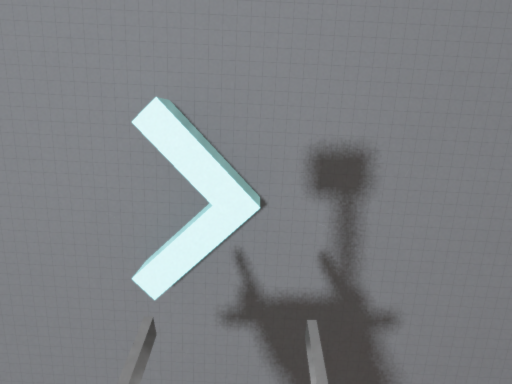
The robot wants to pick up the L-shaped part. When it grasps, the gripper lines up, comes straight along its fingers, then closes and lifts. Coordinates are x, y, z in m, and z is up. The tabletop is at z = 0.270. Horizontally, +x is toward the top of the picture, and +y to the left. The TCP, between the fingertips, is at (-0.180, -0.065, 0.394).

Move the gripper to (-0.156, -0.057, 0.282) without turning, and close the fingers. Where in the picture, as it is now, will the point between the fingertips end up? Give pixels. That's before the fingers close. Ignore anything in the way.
(233, 197)

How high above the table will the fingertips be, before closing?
0.012 m

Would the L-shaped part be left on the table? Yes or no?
No
